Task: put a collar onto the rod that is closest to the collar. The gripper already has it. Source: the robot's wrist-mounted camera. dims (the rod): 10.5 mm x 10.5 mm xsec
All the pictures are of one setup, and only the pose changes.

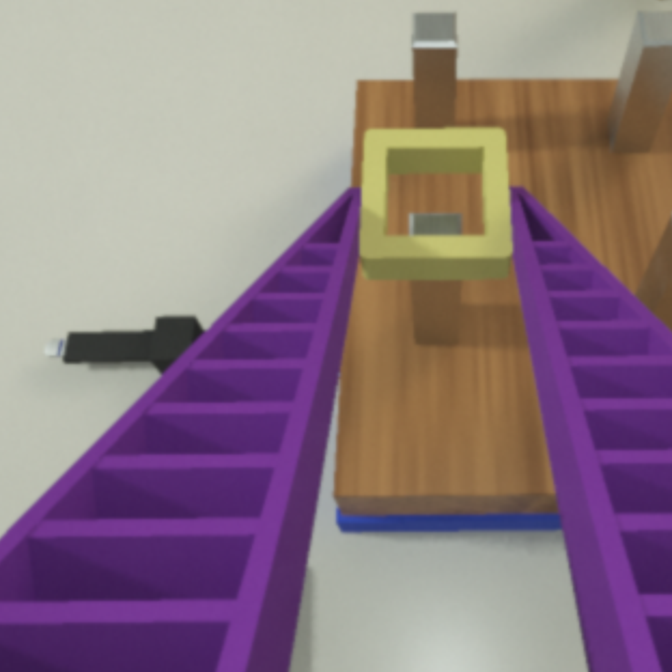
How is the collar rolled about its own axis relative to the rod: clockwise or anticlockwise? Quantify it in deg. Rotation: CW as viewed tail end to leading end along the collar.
0°

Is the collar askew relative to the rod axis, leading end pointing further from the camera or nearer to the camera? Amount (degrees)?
0°

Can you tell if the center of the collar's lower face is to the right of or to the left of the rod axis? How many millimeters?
0.0 mm

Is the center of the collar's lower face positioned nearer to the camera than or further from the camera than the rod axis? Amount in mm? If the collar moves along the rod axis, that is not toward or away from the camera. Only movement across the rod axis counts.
0.0 mm

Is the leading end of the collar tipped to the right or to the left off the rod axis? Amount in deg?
0°

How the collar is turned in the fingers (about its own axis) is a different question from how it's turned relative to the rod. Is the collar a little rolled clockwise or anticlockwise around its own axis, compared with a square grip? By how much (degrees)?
0°

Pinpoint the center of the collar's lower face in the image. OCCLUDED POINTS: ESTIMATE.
[435, 215]

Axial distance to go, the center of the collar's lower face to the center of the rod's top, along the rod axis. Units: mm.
8.1 mm

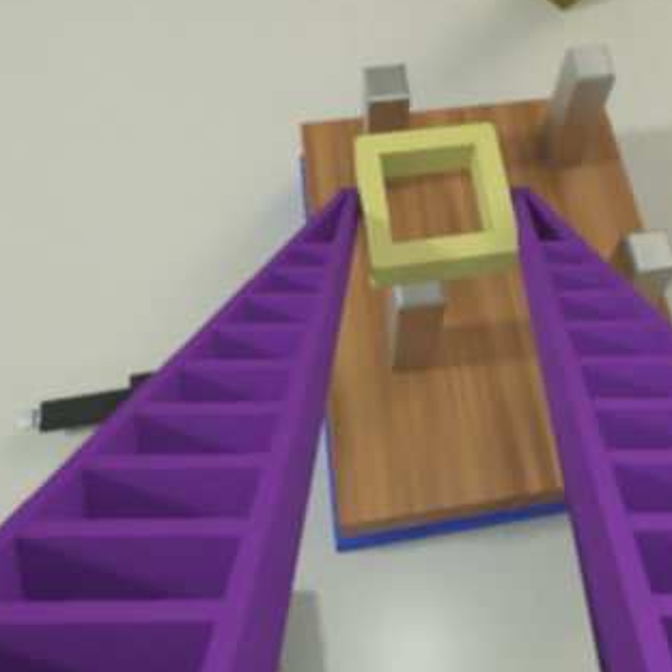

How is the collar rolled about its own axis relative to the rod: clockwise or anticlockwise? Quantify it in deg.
0°

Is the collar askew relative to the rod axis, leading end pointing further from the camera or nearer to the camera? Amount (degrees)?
0°

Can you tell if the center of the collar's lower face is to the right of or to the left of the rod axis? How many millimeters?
Right, 0.8 mm

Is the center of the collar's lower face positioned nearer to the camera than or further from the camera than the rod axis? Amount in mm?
Further, 1.6 mm

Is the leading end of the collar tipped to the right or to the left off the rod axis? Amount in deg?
0°

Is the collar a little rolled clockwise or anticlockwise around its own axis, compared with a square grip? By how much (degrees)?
Anticlockwise, 9°

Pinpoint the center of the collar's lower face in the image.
[432, 215]

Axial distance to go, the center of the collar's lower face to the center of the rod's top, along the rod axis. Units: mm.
29.0 mm

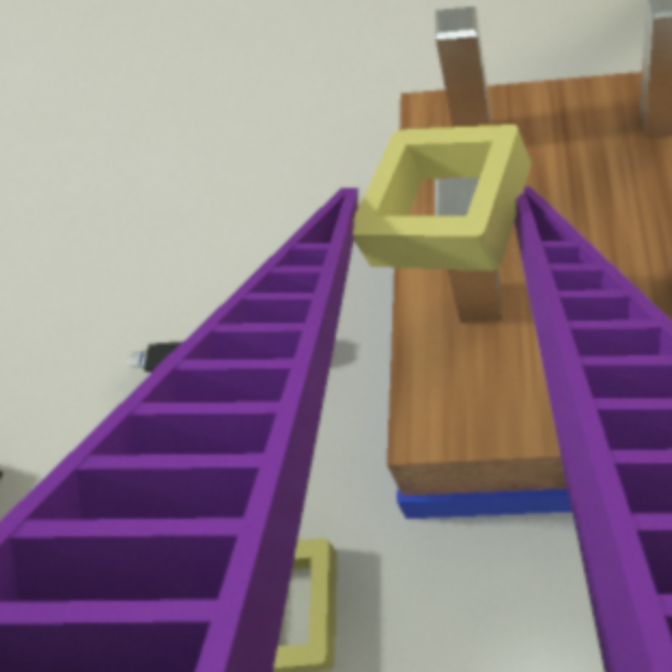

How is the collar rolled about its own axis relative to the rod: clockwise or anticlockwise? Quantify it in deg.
Clockwise, 16°

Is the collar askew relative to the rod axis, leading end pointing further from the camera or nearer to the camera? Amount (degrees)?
Nearer, 11°

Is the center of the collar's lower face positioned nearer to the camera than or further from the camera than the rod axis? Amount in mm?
Nearer, 13.7 mm

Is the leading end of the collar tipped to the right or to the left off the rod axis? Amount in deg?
Right, 10°

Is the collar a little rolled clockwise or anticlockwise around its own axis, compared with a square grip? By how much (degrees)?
Clockwise, 18°

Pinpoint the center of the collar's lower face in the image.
[451, 213]

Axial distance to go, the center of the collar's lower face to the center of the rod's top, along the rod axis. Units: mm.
13.8 mm
